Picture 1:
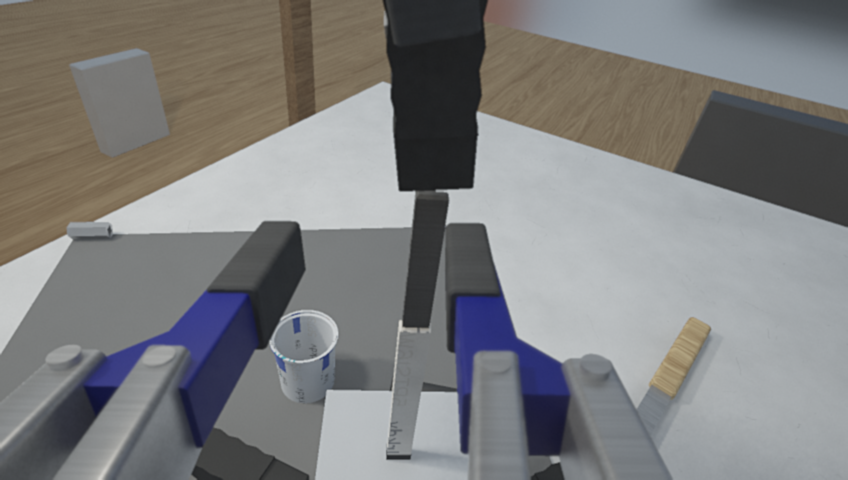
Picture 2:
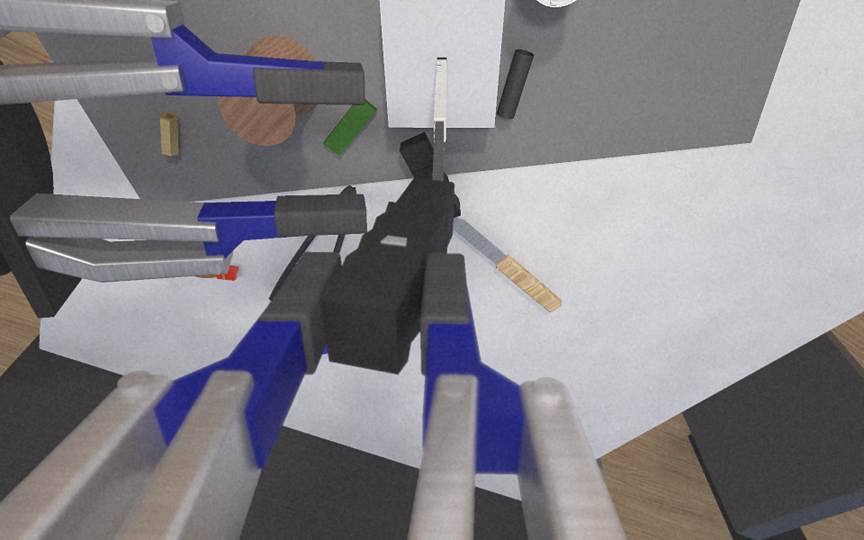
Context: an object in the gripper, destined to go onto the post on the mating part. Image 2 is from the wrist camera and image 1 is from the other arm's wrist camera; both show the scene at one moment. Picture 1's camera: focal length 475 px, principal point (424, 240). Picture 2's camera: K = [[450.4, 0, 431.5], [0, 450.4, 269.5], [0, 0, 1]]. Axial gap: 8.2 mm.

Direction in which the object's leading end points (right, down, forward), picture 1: [0.02, 0.63, 0.78]
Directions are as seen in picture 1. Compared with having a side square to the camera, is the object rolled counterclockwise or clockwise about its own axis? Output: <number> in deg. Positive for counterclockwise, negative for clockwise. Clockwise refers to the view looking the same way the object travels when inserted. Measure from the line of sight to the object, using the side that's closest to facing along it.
2.7
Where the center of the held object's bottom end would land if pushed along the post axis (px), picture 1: (431, 195)
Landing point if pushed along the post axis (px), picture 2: (433, 196)
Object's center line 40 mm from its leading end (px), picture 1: (433, 47)
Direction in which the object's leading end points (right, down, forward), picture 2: [0.23, -0.53, 0.82]
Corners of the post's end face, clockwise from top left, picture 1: (418, 190), (445, 191), (446, 195), (419, 194)
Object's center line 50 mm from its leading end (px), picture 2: (392, 280)
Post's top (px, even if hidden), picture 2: (437, 197)
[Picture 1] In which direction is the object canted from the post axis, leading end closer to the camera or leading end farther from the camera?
Farther
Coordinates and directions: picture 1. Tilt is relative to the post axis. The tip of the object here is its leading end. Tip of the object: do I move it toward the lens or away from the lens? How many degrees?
Toward the lens, 13.0°
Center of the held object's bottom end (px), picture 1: (434, 172)
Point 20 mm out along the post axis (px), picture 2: (436, 226)
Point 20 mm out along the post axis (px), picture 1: (440, 134)
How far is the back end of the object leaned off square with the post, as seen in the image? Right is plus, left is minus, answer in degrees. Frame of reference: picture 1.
-5.8°
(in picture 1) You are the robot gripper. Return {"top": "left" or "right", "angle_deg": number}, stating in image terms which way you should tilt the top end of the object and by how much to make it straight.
{"top": "right", "angle_deg": 5.8}
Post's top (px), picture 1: (432, 192)
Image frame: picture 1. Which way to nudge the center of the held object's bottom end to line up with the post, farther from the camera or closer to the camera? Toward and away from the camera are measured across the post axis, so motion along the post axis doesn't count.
Farther
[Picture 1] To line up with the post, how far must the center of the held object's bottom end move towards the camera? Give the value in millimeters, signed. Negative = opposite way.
-1.6
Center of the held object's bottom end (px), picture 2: (433, 207)
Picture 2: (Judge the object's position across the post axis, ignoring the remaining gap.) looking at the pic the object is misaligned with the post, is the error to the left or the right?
to the left
